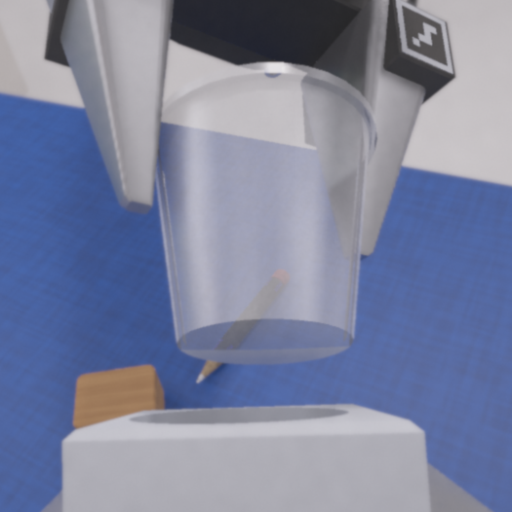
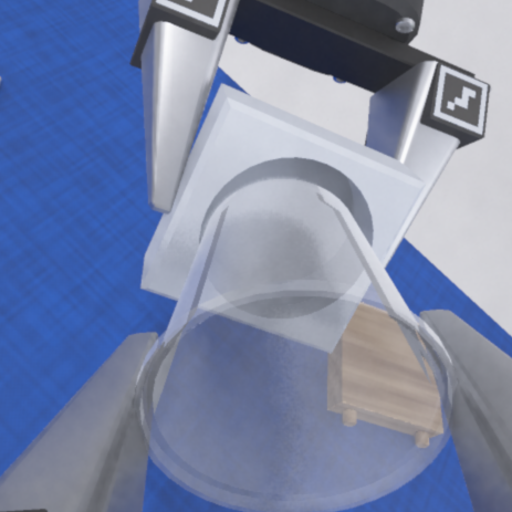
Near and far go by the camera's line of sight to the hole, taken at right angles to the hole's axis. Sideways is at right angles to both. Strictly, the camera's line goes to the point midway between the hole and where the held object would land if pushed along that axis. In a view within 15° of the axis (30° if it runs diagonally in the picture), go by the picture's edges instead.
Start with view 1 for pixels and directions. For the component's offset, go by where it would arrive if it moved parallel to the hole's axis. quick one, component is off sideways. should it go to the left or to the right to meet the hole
to the left
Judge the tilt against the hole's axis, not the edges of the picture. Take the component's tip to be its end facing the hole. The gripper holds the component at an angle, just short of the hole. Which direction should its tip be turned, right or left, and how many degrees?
Right, 2 degrees
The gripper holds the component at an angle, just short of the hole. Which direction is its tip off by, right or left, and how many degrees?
Left, 2 degrees
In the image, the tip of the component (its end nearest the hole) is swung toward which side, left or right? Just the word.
left
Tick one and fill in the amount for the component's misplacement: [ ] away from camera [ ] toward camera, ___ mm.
Toward camera, 3.1 mm
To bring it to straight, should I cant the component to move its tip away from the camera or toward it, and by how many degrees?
Tip away from the camera, 11°
